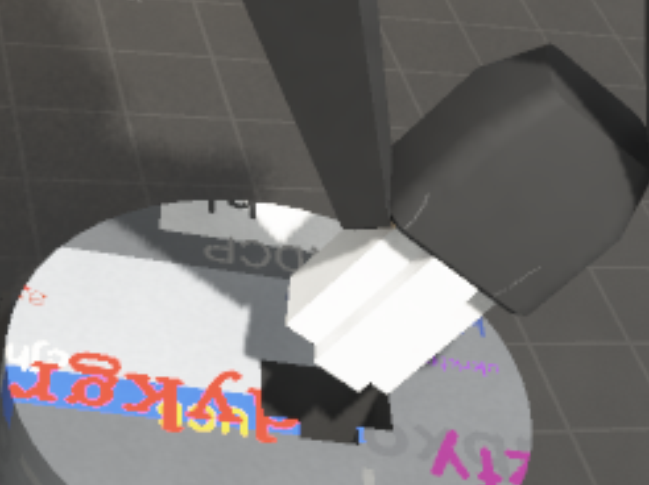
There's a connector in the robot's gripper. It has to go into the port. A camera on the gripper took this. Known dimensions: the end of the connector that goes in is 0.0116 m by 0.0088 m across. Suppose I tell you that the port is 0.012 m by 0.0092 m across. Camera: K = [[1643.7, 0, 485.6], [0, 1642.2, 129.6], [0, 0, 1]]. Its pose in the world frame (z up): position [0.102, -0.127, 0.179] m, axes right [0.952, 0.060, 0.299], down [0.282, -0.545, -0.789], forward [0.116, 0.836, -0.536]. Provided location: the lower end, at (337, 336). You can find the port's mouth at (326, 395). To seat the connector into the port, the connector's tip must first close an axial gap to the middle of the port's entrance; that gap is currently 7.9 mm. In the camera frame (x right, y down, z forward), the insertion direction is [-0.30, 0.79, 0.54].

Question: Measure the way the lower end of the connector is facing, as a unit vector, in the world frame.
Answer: [-0.44, -0.08, -0.89]
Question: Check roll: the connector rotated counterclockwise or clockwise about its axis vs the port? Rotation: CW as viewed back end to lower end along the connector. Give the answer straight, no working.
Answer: clockwise
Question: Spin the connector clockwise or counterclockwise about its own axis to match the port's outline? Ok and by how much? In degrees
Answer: counterclockwise, 7°
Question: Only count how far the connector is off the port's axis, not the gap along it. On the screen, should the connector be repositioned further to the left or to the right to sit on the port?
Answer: It should be repositioned further to the right.
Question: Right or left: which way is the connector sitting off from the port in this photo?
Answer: left
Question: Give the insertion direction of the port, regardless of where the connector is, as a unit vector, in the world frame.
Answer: [0.00, 0.00, -1.00]
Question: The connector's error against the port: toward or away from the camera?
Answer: Toward
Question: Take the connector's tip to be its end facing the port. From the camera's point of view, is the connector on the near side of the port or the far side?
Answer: The near side.
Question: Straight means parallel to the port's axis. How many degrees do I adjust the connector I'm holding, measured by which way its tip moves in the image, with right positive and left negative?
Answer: 26°
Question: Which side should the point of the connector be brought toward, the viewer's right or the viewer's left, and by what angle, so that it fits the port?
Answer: The viewer's right, 26°
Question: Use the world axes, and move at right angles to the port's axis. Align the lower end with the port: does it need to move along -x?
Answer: no
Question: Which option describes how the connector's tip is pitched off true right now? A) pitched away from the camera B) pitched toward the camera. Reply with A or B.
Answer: B
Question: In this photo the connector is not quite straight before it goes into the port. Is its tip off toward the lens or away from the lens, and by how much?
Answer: Toward the lens, 7°
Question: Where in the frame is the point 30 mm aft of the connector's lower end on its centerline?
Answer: (581, 124)
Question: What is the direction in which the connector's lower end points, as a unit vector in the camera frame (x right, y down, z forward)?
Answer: [-0.69, 0.62, 0.36]
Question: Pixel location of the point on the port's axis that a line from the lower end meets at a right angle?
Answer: (348, 332)
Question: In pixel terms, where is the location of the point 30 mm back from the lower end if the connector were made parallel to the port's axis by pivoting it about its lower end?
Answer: (433, 59)
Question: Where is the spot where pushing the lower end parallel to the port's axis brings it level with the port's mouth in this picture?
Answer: (315, 399)
